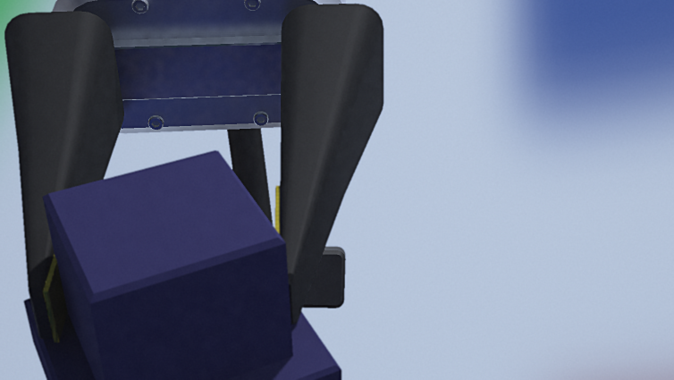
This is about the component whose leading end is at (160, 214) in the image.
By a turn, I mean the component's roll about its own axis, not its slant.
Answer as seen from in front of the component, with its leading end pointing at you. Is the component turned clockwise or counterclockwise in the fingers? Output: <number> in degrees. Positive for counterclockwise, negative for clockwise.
23
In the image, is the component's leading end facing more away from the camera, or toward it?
Toward
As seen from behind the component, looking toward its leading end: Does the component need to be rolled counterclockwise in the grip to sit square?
Yes
